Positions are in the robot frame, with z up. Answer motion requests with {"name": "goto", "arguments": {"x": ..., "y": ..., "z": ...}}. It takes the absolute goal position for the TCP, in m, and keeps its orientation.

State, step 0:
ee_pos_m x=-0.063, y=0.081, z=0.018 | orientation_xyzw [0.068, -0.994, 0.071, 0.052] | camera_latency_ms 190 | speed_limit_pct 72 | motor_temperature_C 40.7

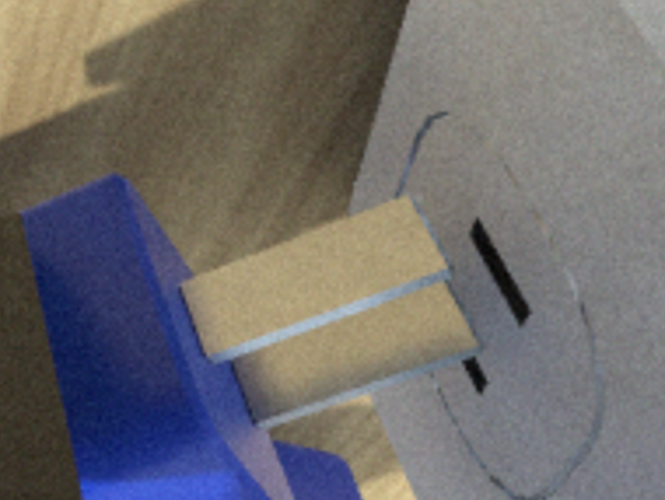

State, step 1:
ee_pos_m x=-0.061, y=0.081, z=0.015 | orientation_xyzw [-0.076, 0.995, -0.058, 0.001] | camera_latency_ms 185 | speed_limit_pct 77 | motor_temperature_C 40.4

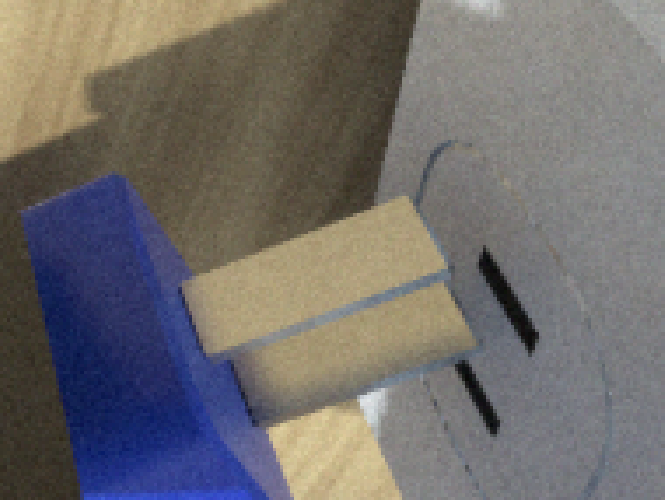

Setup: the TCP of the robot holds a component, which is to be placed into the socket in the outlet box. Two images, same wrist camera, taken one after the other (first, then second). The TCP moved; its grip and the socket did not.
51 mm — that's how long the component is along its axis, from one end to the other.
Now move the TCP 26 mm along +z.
{"name": "goto", "arguments": {"x": -0.061, "y": 0.081, "z": 0.041}}
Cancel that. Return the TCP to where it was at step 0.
{"name": "goto", "arguments": {"x": -0.063, "y": 0.081, "z": 0.018}}
